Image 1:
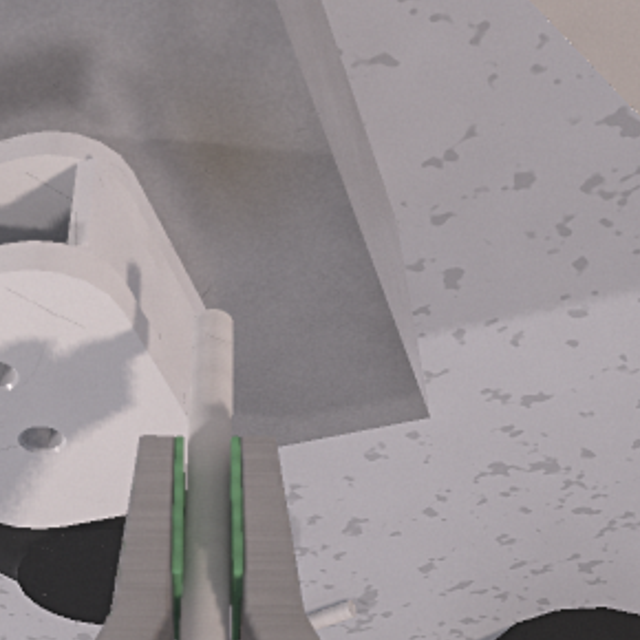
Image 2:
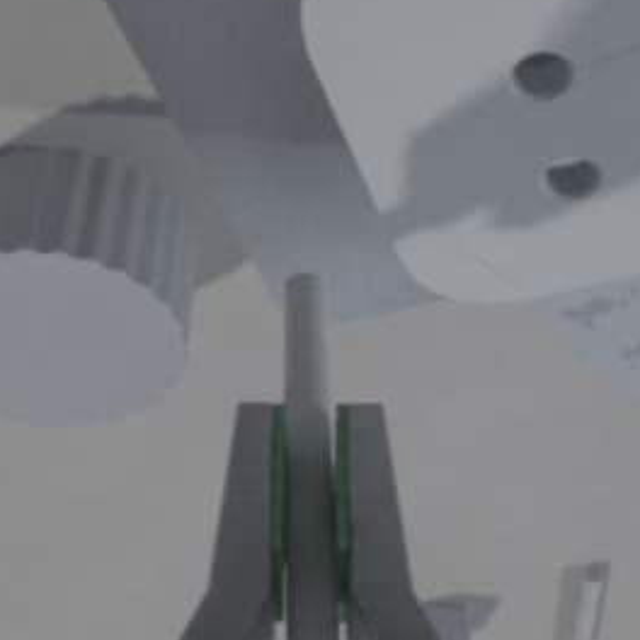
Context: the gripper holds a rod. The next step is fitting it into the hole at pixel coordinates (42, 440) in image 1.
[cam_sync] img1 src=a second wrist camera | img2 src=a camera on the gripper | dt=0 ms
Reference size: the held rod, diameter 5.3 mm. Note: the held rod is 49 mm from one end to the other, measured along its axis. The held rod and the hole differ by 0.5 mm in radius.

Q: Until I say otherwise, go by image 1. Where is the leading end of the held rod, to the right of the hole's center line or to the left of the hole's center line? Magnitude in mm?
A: 23 mm right
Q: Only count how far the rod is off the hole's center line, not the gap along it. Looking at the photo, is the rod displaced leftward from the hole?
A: No
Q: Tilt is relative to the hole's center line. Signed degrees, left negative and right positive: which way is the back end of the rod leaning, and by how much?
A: -2°
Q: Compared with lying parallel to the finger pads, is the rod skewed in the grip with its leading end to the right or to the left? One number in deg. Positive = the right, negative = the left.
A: 1
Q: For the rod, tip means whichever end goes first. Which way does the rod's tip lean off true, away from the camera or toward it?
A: Away
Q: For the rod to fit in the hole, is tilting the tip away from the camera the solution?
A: No
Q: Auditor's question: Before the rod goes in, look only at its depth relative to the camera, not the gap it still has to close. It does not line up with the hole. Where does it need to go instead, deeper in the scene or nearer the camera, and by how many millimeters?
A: Deeper in the scene, 34 mm
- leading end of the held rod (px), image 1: [212, 322]
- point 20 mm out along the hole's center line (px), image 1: [26, 562]
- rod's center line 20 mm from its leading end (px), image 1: [209, 447]
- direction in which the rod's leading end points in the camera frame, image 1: [0.03, -0.62, 0.78]
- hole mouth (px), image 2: [540, 77]
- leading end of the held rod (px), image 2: [304, 285]
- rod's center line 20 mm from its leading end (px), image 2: [307, 426]
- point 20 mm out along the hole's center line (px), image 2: [569, 208]
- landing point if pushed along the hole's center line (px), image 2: [304, 267]
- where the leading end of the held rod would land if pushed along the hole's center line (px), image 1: [212, 305]
